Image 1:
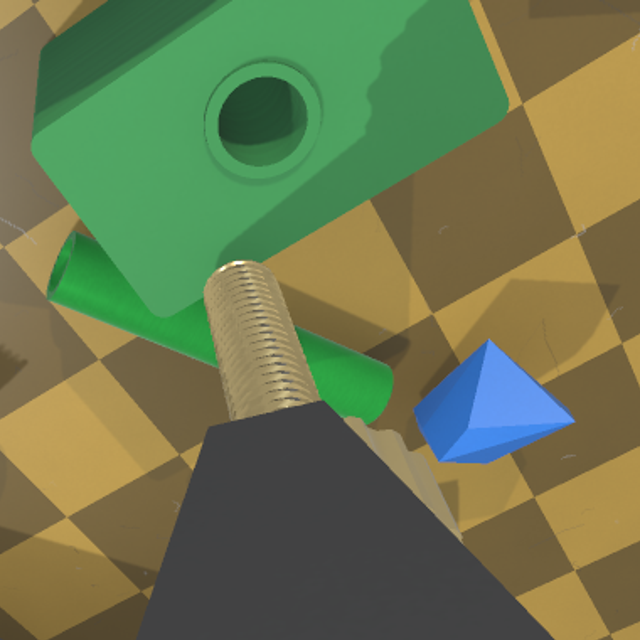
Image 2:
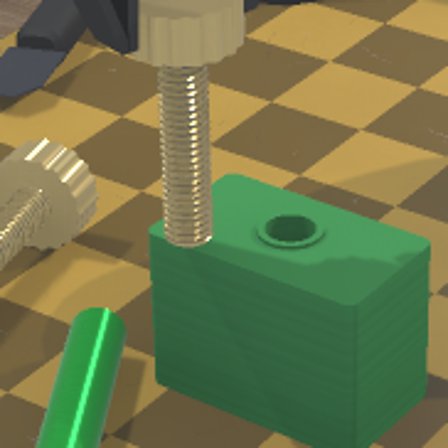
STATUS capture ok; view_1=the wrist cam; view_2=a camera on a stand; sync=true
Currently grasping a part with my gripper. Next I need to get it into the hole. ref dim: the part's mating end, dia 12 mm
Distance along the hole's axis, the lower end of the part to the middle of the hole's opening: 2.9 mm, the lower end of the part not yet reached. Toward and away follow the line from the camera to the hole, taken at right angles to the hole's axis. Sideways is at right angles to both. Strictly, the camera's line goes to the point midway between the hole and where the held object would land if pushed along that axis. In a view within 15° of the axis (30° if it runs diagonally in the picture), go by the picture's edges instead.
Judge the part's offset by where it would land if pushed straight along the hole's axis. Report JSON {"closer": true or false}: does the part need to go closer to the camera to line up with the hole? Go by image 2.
{"closer": false}

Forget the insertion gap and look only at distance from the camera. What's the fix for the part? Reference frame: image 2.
Move it away from the camera.
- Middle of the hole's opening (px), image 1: (262, 122)
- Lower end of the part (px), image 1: (240, 292)
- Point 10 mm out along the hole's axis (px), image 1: (274, 148)
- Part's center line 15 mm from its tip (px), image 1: (255, 343)
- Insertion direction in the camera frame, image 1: [-0.08, -0.59, 0.80]
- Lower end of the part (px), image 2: (188, 235)
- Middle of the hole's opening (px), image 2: (290, 228)
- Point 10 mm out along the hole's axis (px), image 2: (290, 192)
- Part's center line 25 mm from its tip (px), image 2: (185, 143)
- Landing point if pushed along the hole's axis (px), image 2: (189, 245)
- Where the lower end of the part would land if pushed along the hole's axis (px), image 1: (238, 283)
